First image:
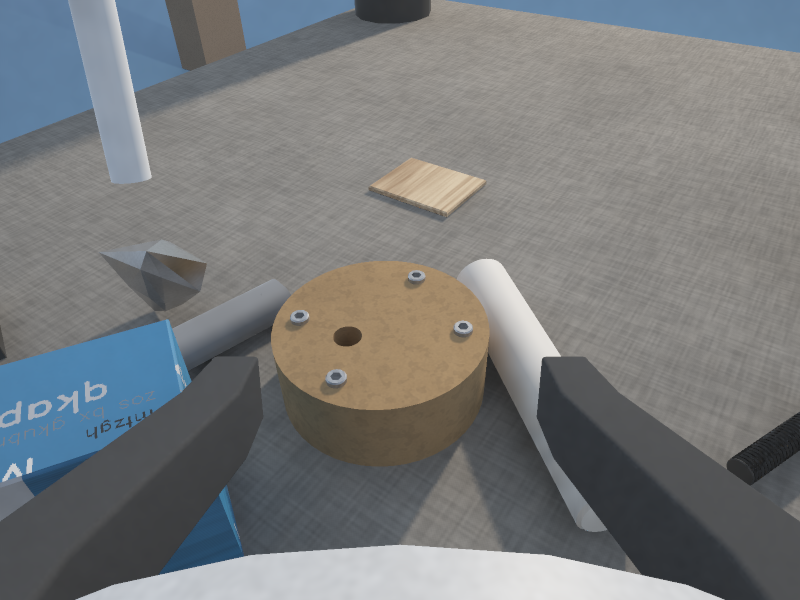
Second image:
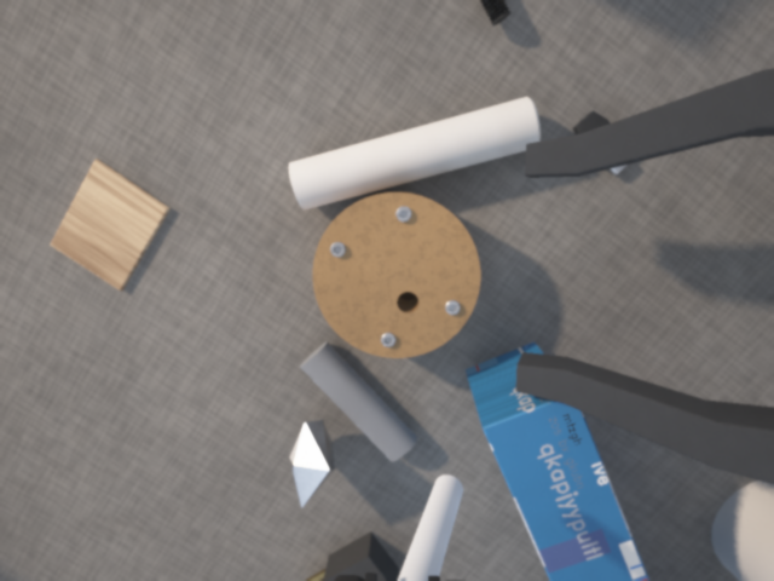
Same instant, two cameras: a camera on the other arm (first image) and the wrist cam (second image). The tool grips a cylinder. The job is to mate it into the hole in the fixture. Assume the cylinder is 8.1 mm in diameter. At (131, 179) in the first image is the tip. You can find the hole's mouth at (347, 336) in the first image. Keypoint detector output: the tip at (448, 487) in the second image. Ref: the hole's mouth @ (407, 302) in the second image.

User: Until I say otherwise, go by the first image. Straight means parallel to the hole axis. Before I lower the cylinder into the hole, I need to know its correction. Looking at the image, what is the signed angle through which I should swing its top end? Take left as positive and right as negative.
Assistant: 4°

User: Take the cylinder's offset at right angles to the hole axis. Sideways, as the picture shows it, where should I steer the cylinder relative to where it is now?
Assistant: Further right

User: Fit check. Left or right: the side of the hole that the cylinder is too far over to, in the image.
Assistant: Left

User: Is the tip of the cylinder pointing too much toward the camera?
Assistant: Yes

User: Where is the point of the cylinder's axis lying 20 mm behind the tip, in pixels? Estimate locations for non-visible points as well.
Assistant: (109, 80)

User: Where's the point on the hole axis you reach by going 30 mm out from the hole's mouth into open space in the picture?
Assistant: (338, 252)

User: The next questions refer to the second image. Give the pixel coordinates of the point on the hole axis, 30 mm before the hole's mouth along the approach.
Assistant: (407, 323)

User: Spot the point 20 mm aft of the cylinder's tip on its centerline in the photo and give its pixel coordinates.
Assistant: (433, 534)

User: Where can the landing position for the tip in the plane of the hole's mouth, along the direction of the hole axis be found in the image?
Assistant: (438, 400)

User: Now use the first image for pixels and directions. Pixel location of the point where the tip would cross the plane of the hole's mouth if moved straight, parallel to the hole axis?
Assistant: (198, 369)
